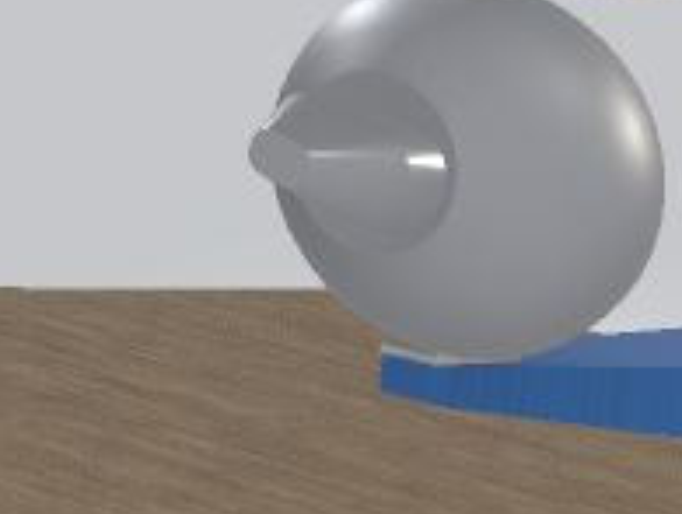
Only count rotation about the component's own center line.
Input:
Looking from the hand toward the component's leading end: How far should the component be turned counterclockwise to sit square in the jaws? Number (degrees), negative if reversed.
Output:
-15
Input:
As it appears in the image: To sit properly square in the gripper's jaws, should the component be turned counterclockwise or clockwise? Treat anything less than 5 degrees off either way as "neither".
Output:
Counterclockwise
